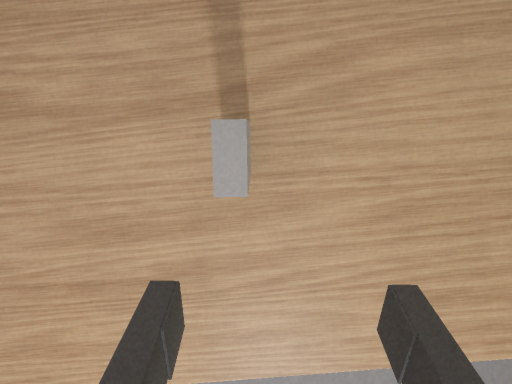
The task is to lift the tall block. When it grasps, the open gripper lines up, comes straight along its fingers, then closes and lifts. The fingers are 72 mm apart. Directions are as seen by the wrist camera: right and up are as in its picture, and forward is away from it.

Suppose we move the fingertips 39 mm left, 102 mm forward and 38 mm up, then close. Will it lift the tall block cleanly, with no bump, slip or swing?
Yes.

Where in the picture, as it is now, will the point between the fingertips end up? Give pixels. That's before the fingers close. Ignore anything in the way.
[212, 196]
